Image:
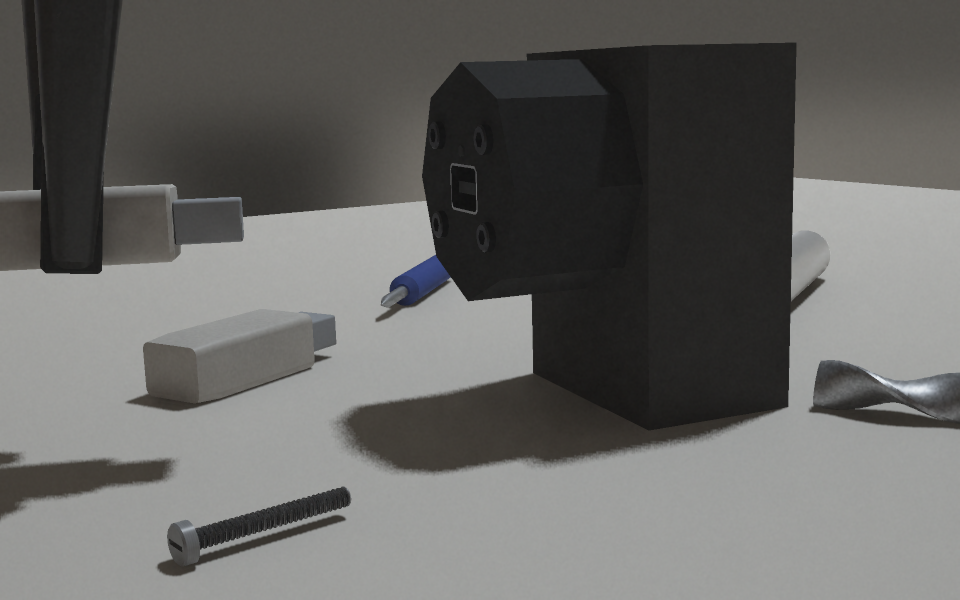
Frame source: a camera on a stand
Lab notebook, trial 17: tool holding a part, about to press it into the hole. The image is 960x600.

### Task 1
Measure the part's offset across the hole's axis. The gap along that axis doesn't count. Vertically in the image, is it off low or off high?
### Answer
Low
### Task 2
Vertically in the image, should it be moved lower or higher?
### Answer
Higher
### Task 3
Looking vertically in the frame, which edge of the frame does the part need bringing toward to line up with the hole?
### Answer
The top edge
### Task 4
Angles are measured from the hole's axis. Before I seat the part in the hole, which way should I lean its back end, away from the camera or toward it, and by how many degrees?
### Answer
Toward the camera, by 13 degrees.
